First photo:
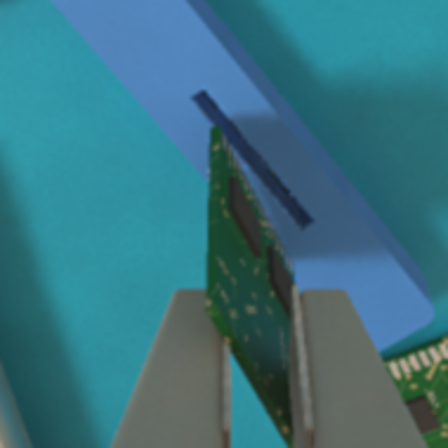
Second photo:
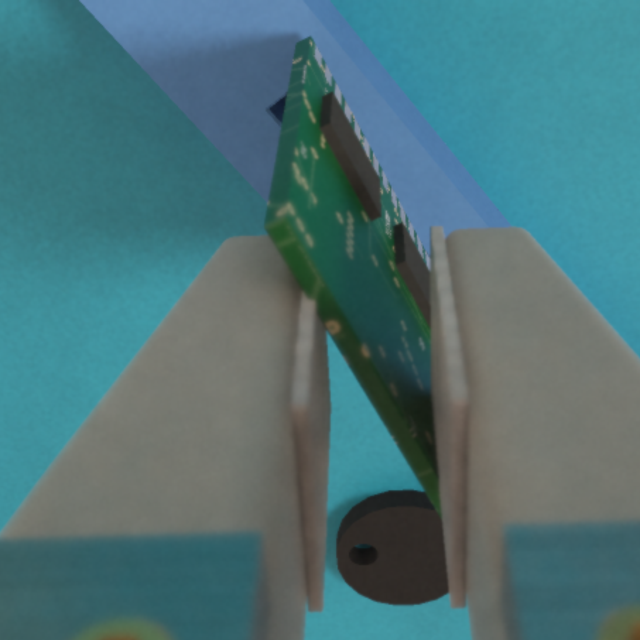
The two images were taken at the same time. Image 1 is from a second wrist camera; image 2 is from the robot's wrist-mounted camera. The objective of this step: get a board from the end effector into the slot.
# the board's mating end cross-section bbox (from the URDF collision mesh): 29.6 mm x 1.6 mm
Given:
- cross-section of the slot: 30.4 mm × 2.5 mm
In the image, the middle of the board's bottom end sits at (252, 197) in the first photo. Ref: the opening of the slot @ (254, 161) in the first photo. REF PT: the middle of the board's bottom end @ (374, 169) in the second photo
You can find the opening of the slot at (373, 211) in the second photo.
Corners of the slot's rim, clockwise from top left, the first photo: (191, 98), (204, 89), (313, 222), (301, 229)
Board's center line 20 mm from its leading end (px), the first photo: (257, 280)
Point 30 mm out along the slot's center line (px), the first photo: (262, 280)
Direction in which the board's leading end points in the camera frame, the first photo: [0.00, -0.40, 0.92]
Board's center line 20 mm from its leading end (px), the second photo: (376, 259)
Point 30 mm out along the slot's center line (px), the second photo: (376, 376)
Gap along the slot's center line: 1.8 mm
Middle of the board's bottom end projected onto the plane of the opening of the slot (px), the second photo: (373, 162)
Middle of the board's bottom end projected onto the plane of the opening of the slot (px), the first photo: (252, 191)
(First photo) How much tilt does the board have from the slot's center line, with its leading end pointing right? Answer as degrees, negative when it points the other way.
0
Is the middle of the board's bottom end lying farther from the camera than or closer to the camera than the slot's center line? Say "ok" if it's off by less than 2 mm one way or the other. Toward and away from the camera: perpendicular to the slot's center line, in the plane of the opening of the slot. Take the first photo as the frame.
Farther
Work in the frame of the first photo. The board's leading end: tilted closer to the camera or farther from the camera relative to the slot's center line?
Closer
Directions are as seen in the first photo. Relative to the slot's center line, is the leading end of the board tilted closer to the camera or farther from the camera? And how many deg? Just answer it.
2° closer
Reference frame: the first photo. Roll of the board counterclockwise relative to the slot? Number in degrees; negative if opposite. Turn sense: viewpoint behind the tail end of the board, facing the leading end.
-11
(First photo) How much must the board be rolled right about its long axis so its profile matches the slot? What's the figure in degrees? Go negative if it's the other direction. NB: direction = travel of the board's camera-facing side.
-11
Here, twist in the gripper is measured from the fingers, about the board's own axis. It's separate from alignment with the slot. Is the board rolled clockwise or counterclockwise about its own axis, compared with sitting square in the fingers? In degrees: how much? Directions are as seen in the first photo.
25° counterclockwise
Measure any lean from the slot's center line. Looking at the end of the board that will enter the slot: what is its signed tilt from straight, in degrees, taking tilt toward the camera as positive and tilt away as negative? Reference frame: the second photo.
-2°
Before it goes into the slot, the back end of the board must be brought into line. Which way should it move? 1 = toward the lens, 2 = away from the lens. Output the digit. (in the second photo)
2
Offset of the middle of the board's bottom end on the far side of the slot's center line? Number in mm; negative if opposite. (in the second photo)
-5.5
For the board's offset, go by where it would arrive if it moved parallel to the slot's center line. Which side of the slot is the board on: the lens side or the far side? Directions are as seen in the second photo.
the lens side
